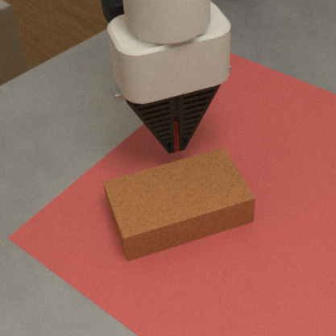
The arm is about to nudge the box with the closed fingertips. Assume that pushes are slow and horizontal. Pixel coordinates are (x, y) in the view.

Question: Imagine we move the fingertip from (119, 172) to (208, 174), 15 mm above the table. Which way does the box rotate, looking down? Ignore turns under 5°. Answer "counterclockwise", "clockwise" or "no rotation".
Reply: clockwise
